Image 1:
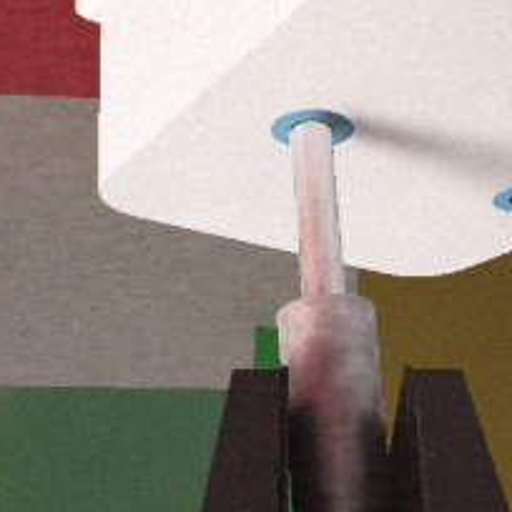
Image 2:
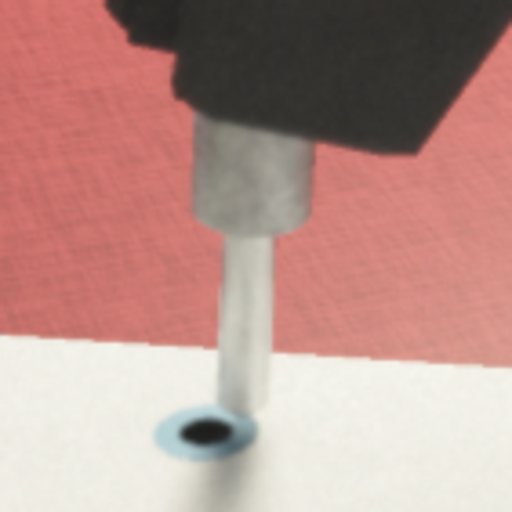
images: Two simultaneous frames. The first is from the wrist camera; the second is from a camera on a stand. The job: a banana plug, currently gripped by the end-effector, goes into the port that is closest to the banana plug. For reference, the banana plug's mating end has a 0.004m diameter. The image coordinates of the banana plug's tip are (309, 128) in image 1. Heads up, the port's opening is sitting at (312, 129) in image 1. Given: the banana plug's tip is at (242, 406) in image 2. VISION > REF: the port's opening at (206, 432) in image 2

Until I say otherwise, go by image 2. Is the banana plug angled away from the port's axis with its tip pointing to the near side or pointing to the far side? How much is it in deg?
2.8 degrees to the far side

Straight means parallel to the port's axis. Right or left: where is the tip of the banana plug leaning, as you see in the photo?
left

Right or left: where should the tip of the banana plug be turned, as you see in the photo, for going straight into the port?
right

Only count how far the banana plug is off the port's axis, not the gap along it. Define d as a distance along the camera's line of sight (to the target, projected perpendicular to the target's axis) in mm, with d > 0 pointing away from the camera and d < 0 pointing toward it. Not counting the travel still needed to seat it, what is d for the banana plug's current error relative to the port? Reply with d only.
1.2

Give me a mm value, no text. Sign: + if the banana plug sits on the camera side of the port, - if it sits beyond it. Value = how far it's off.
-1.2

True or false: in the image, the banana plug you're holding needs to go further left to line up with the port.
True

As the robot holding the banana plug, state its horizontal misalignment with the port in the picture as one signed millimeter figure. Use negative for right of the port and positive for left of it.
-2.8 mm
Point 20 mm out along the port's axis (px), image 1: (312, 332)
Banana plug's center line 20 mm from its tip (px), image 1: (327, 333)
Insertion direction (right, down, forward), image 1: [0.00, -1.00, 0.08]
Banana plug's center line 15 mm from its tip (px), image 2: (249, 242)
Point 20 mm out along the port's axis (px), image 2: (187, 205)
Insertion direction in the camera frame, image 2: [-0.05, 0.87, 0.49]
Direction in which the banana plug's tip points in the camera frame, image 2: [-0.15, 0.85, 0.51]
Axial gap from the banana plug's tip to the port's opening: 1.4 mm
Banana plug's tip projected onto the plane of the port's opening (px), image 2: (243, 420)
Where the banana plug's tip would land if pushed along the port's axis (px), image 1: (309, 114)
